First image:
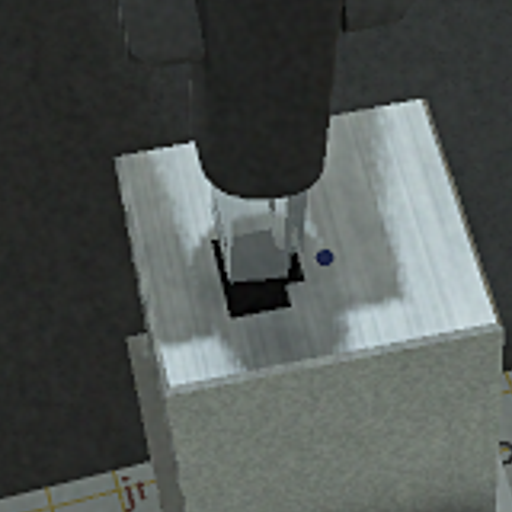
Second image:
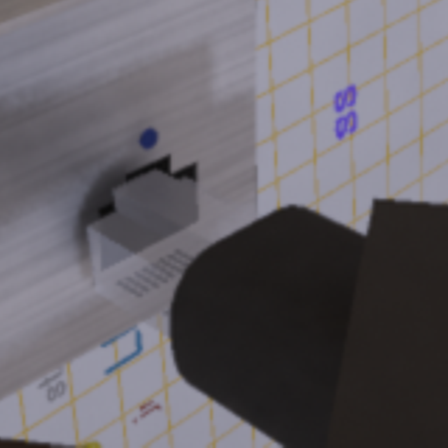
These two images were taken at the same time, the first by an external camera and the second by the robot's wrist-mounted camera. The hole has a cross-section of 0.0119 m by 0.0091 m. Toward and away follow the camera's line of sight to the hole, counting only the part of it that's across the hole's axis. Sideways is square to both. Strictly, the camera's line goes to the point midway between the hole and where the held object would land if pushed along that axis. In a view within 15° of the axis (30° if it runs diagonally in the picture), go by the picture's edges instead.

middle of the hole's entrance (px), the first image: (250, 273)
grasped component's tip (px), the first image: (248, 242)
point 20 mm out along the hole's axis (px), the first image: (235, 141)
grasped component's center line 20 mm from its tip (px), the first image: (258, 105)
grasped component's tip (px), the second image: (139, 232)
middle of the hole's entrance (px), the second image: (150, 215)
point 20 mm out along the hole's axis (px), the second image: (296, 321)
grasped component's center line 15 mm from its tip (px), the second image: (247, 292)
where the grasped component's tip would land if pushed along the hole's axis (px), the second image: (127, 222)
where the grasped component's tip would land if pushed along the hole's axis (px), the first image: (249, 254)

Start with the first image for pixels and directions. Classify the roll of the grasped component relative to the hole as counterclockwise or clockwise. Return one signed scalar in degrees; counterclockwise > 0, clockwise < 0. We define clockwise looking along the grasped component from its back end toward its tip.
0

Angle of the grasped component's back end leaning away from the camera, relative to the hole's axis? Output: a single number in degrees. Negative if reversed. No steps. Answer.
1

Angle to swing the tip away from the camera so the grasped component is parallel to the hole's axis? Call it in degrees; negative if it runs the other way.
1

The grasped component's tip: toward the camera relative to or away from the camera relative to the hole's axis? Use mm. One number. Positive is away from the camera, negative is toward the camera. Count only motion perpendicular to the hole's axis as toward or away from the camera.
2.7

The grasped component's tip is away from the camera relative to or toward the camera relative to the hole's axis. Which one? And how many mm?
2.7 mm away

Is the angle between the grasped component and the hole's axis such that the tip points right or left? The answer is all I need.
left

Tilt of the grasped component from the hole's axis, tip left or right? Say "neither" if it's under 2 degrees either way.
left

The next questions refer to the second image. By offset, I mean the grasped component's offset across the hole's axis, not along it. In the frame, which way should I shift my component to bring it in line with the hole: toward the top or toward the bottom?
top

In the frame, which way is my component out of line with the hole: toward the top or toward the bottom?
bottom

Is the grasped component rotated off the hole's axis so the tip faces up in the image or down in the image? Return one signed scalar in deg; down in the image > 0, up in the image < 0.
5

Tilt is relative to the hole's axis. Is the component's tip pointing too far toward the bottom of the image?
Yes
